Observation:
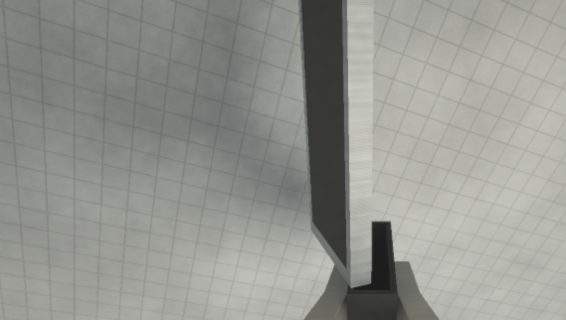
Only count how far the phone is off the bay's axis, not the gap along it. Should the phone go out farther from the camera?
Yes

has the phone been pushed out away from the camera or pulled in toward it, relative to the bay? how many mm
pulled in toward the camera, 2 mm

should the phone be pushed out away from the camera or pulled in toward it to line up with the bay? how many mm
pushed out away from the camera, 2 mm

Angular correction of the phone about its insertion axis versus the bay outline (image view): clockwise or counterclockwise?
clockwise

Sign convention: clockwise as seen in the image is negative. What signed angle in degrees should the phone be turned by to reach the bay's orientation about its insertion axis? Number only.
-24

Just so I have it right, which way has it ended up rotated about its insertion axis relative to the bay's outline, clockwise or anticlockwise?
Anticlockwise

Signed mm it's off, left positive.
13 mm

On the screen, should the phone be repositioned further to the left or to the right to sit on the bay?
It should be repositioned further to the right.

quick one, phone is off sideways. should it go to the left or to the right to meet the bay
to the right
